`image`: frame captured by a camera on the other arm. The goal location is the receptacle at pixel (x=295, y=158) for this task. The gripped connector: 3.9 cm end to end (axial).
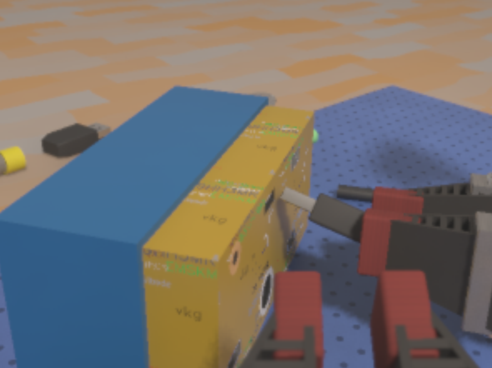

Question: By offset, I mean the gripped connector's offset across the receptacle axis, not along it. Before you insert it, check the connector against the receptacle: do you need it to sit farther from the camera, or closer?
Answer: Farther
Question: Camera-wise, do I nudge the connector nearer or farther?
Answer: farther
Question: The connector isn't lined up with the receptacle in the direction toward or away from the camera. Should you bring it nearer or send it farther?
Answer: Farther
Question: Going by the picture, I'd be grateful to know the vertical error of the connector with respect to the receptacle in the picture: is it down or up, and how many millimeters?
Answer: Down, 13.3 mm
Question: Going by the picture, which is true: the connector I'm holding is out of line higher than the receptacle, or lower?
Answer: lower
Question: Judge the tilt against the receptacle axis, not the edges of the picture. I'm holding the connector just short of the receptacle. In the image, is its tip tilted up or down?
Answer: Up
